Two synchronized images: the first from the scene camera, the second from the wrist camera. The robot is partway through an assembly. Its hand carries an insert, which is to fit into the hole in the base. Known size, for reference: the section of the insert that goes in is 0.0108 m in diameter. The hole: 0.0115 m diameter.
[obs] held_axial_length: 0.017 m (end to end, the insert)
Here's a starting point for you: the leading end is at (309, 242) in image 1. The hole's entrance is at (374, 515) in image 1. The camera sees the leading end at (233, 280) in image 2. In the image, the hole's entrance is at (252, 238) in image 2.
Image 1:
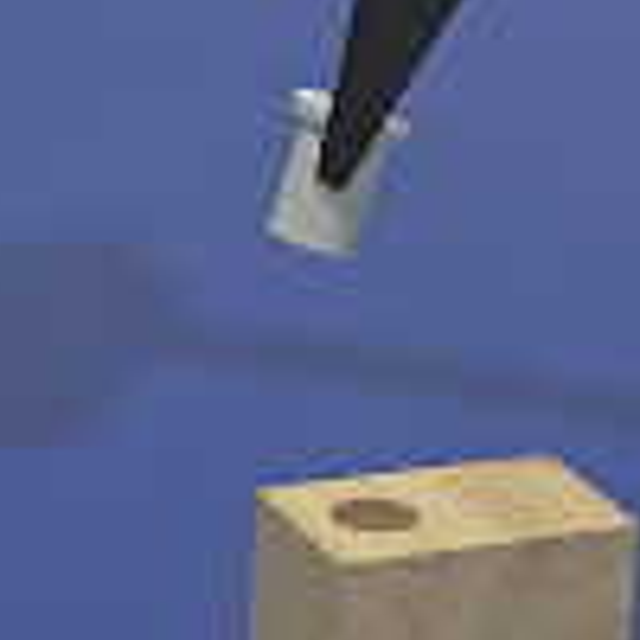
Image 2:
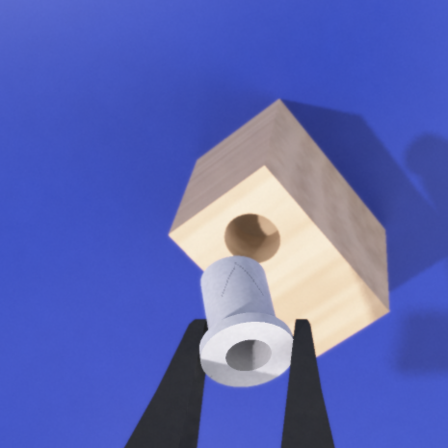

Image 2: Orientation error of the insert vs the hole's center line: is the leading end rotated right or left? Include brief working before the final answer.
Leading end at (233, 280)
10 mm back along its center line: (242, 322)
If it were straight, that would be at (226, 312)
The difference has a component of 17.7 px right
At about 6.42 px/mm, that's 17.7 / 6.42 = 2.8 mm
Its rear end leans asin(2.8 / 10) = 16° that way, so its leading end points left
Answer: left

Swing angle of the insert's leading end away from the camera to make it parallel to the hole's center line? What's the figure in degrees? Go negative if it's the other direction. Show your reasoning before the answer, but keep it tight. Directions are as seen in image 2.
Leading end at (233, 280)
10 mm back along its center line: (242, 322)
If it were straight, that would be at (226, 312)
The difference has a component of 8.1 px away from the camera
At about 5.26 px/mm, that's 8.1 / 5.26 = 1.5 mm
Its rear end leans asin(1.5 / 10) = 9° that way, so its leading end points towards the camera
Answer: +9

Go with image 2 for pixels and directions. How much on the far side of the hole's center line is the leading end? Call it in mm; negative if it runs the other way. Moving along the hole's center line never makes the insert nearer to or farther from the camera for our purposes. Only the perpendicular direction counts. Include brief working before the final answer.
Image 2: leading end at (233, 280), hole at (252, 238)
Image 1: leading end at (309, 242), hole at (374, 515)
Let g be the gap along the axis, d the offset away from image 2's camera, and s the offset to the right in image 2
s ≈ -1.7 mm
In image 2 it looks 7.4 mm out along the axis: 0.48 g + 0.88 d + 0.01 s = 7.4
In image 1 it looks 33.0 mm out along the axis: 0.93 g - 0.16 d + 0.34 s = 33.0
Solving: g = 34.3 mm, d = -10.3 mm
Answer: -10.3
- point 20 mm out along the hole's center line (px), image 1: (383, 366)
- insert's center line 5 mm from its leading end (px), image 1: (321, 204)
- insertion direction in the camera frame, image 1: [-0.06, 0.89, 0.46]
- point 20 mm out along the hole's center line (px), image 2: (241, 289)
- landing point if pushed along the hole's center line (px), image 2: (254, 192)
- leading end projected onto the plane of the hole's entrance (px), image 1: (296, 502)

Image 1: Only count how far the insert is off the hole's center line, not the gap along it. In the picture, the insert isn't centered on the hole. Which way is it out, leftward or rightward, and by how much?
Leftward, 9.9 mm

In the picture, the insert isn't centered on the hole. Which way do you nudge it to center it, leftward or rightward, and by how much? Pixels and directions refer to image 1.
Rightward, 9.9 mm
